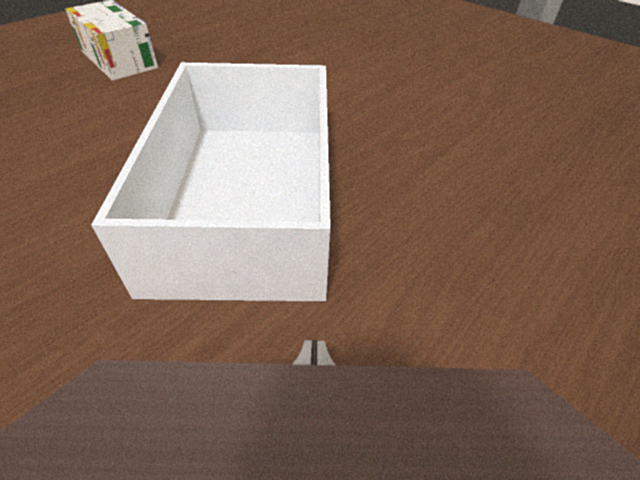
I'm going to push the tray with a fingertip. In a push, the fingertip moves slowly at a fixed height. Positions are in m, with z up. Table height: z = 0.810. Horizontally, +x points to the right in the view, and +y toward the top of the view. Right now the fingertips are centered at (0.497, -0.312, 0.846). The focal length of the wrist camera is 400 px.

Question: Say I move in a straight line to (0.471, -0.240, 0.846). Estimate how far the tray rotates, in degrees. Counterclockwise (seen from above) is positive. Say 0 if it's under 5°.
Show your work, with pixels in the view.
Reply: The push goes from (314, 345) to (264, 217).
In the view, it goes mostly up.
The center of mass is at (244, 174). Projected to the push's height, it's at (241, 153).
The push's line passes through the center of mass.
Pushing up, through the center of mass, slides it with almost no turn.
Answer: 0

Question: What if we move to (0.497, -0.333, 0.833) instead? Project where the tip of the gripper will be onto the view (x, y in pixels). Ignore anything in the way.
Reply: (313, 414)

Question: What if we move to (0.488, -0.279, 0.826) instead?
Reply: (295, 304)

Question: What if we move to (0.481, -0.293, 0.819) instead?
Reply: (279, 337)

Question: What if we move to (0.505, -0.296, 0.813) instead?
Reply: (331, 349)
